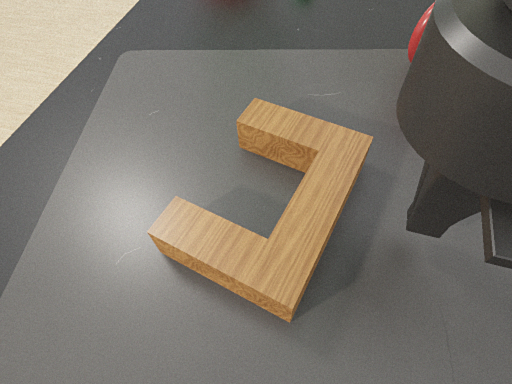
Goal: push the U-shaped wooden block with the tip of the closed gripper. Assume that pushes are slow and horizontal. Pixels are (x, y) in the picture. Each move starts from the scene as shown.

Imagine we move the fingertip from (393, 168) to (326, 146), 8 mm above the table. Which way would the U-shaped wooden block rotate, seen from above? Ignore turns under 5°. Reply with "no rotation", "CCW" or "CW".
CCW

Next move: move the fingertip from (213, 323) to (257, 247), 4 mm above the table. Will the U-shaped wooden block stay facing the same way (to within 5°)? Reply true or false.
true

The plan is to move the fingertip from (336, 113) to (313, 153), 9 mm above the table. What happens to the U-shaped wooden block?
It slides along with almost no turn.
